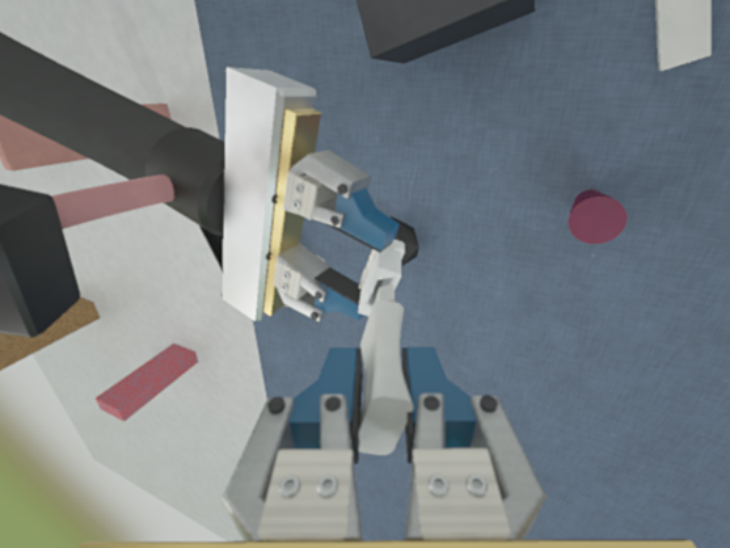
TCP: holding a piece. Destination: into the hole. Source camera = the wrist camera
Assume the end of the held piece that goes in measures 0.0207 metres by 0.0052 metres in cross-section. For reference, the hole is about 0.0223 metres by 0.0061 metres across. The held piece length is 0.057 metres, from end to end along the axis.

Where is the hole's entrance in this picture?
(378, 294)
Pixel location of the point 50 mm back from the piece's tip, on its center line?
(382, 404)
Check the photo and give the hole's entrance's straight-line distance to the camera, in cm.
15.6 cm
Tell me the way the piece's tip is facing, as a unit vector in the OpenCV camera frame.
[0.00, -0.51, 0.86]
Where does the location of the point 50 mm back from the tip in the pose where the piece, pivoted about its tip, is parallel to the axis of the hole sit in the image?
(373, 412)
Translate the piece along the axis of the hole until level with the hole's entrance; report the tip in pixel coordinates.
(382, 286)
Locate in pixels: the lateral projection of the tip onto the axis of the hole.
(377, 309)
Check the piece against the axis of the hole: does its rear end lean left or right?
right
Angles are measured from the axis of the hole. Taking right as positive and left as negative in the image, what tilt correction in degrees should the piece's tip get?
3°
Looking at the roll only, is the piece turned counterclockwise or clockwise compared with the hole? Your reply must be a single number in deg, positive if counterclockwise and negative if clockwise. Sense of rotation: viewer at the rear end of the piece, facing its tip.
5
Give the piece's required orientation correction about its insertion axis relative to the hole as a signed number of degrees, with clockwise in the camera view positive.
5°
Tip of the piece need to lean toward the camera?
Yes
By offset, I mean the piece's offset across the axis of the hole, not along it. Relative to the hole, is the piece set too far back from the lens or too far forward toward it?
Too far forward toward the lens, 4.7 mm.
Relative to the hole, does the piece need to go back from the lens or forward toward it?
Back from the lens, 4.7 mm.
